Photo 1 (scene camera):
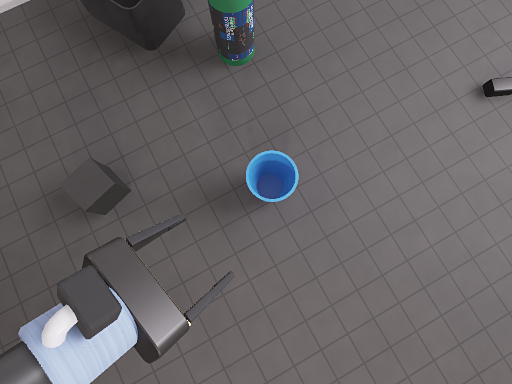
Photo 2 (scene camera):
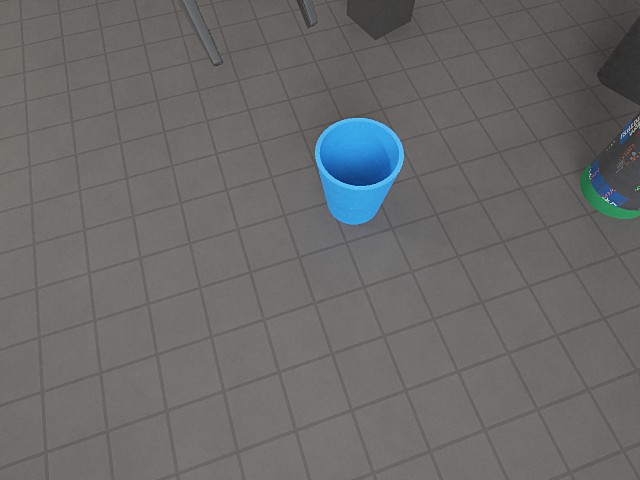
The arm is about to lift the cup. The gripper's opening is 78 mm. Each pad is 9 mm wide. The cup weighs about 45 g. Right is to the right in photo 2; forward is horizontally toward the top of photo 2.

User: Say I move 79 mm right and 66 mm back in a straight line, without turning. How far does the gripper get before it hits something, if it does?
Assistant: All the way
